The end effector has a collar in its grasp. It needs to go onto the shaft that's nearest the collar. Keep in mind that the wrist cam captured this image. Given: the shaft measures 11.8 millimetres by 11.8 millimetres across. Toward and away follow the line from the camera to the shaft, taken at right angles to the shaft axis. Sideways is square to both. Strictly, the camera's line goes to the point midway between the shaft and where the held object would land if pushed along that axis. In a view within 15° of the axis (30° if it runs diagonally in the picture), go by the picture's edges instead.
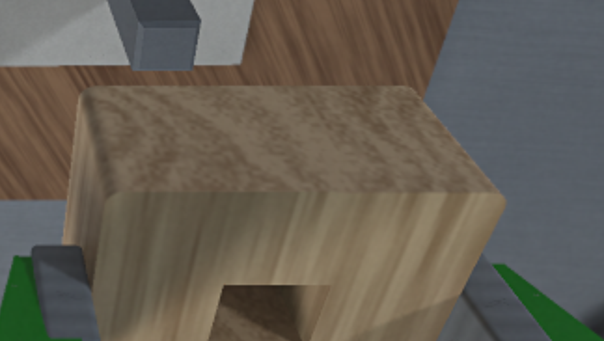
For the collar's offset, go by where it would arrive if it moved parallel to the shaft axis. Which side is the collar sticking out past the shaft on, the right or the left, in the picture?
left

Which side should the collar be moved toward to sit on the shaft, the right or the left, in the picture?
right

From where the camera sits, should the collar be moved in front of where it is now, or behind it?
in front

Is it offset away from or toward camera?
Away

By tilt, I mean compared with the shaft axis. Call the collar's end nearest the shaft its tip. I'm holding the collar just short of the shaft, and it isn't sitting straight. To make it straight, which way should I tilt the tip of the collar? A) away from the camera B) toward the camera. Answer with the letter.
A
